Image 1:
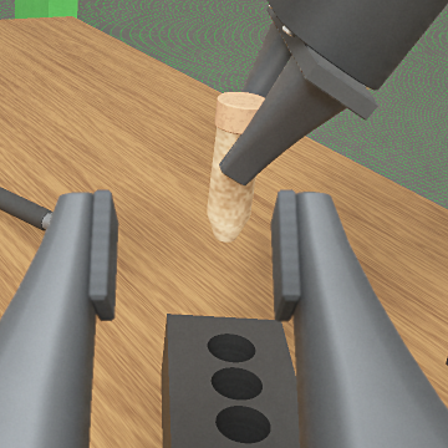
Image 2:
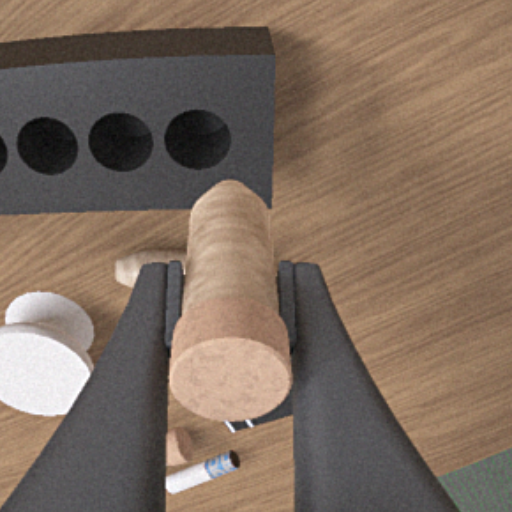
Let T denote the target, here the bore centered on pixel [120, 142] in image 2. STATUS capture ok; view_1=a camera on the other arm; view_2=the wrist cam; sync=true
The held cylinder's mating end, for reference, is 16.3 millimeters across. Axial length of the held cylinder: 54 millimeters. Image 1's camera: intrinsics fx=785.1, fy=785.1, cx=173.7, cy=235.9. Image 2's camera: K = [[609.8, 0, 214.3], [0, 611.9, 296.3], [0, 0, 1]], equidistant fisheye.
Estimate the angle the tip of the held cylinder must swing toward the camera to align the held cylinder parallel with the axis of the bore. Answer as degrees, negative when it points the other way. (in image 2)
-0.2

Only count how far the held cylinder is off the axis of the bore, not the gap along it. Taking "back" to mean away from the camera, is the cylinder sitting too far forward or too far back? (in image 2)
too far forward

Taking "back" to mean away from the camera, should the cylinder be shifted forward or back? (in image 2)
back

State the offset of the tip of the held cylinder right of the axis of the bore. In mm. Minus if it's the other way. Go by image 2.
+29.1

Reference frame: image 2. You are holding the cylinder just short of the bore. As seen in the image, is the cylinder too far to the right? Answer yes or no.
Yes

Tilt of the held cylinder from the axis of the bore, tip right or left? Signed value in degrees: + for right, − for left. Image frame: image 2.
-0.1

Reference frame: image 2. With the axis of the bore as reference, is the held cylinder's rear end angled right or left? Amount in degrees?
Right, 0.1°
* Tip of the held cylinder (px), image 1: (225, 236)
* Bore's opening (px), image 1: (236, 383)
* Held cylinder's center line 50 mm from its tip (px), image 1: (242, 110)
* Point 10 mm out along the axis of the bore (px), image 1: (240, 361)
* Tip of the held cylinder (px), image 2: (230, 196)
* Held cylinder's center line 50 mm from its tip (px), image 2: (230, 365)
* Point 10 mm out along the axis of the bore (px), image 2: (115, 158)
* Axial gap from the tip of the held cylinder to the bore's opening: 44.2 mm
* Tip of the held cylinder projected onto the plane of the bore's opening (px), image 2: (229, 117)
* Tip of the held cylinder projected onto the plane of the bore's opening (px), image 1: (212, 333)

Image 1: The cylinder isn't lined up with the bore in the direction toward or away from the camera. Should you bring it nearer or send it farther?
Nearer

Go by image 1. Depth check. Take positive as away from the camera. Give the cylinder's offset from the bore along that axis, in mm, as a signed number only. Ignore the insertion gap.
+29.9
